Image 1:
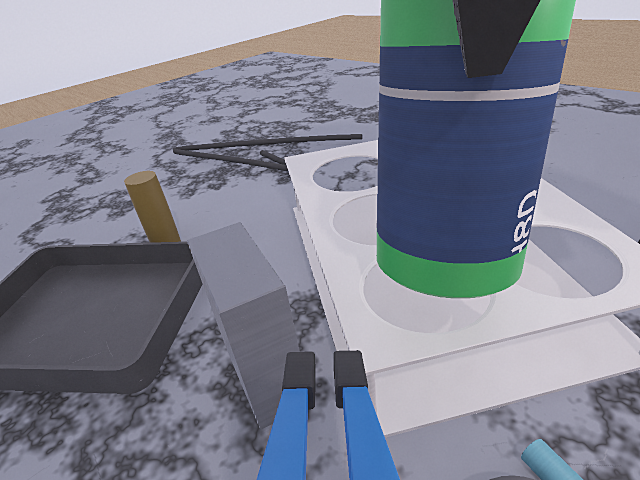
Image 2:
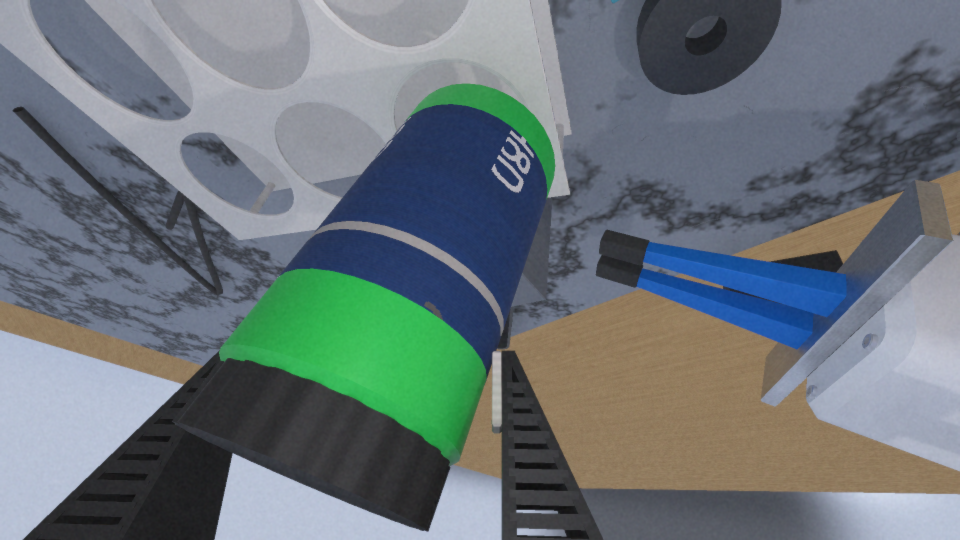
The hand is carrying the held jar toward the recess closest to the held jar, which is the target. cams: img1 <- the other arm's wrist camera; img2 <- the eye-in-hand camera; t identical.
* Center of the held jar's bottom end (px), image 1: (445, 262)
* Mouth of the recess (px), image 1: (425, 284)
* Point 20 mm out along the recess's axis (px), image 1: (426, 249)
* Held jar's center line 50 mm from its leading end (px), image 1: (458, 137)
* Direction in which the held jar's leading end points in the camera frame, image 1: [0.04, 0.90, 0.44]
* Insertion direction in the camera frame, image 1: [0.11, 0.81, 0.58]
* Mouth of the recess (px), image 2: (460, 132)
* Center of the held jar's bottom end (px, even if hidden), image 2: (480, 157)
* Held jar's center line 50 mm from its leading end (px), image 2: (427, 255)
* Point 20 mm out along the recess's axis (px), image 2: (451, 164)
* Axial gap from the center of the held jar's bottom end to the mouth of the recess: 22.2 mm
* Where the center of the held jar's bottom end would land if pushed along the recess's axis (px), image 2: (488, 121)
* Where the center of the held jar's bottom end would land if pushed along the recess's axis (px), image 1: (442, 302)
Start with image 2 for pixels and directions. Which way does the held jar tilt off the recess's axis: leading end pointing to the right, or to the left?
Right
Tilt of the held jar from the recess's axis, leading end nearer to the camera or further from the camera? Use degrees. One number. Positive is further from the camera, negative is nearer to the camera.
0
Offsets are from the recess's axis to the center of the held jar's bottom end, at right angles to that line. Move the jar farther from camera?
Yes
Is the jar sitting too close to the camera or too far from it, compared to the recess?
Too close
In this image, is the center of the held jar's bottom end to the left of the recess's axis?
No
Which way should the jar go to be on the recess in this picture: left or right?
left
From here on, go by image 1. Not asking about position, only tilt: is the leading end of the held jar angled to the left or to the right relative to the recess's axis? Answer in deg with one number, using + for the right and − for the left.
-1
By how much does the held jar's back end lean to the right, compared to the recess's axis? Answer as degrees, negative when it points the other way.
1
